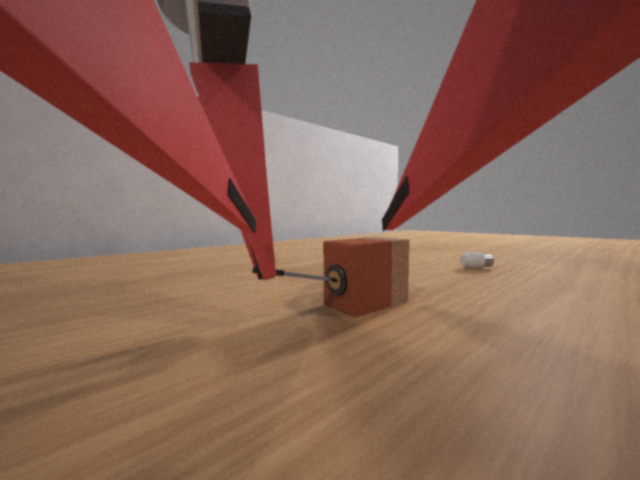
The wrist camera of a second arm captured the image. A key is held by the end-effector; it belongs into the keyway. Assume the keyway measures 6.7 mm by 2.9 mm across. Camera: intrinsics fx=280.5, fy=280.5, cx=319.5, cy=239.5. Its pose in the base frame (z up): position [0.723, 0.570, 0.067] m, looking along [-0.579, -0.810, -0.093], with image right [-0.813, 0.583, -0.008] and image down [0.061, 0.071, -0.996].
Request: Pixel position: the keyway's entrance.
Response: (334, 280)

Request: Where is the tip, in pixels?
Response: (331, 279)

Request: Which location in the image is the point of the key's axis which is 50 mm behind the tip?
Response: (254, 270)

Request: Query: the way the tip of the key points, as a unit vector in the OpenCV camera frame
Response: [0.94, 0.16, 0.32]

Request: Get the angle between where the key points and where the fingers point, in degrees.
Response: 70°

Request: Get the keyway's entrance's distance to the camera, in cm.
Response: 19.0 cm

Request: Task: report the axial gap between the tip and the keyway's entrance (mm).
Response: 3.4 mm

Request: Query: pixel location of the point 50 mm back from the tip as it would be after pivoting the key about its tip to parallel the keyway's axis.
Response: (259, 292)

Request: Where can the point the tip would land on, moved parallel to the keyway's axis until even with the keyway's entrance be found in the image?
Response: (335, 278)

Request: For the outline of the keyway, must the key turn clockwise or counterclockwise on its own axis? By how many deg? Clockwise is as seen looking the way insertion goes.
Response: Can't tell exactly from this view: somewhere between 32° clockwise and 10° counterclockwise. A closer look or another angle would help.

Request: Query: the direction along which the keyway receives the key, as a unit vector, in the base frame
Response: [-1.00, 0.00, 0.00]

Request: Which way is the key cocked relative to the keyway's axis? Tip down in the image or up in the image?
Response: Down

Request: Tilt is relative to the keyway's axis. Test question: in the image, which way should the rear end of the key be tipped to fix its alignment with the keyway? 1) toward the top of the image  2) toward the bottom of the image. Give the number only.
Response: 2

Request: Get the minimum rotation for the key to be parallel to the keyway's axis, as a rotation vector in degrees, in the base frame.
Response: [0, 11, 18]

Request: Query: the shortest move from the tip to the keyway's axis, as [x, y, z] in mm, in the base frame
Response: [0.0, -0.7, -1.1]

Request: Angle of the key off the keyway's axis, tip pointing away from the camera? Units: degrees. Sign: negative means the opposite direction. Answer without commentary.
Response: -14

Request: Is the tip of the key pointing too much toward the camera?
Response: Yes
